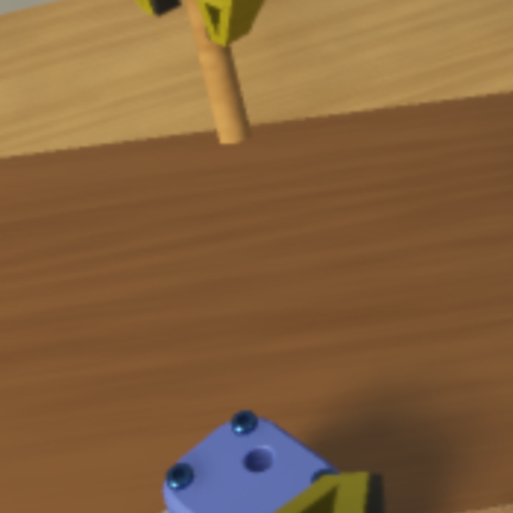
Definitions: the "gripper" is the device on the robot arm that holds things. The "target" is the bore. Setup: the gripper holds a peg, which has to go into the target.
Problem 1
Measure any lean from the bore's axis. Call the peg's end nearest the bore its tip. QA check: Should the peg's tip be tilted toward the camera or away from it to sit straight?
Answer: The tip should be tilted 20° away from the camera.
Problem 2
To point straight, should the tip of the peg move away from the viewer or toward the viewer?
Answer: away
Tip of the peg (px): (236, 138)
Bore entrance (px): (259, 458)
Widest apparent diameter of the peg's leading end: 32 px
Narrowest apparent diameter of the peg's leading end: 8 px
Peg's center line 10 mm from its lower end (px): (223, 86)
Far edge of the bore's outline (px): (257, 447)
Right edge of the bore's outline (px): (274, 455)
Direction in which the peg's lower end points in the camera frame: [0.20, 0.96, 0.19]
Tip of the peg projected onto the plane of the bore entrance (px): (292, 451)
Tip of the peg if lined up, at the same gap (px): (196, 145)
